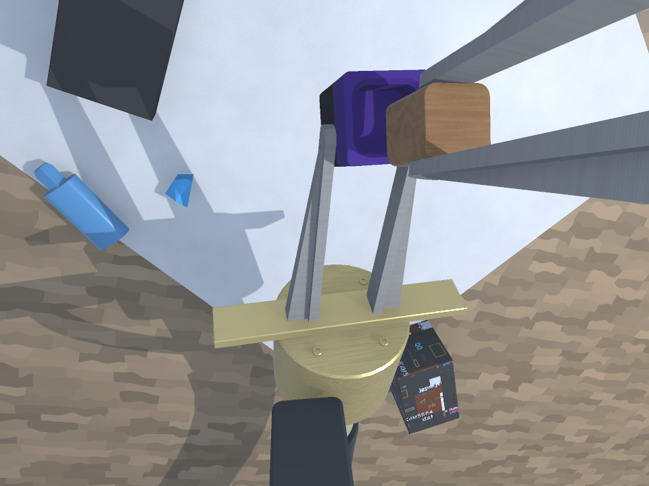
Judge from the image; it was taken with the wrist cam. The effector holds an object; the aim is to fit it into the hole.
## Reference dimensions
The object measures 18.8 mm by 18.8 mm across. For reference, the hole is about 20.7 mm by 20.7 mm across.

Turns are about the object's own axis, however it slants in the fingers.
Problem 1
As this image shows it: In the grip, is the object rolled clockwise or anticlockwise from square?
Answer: anticlockwise

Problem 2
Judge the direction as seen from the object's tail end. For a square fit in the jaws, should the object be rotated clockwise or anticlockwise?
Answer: clockwise

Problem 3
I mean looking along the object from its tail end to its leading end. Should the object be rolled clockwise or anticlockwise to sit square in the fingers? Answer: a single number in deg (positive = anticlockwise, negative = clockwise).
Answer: -9
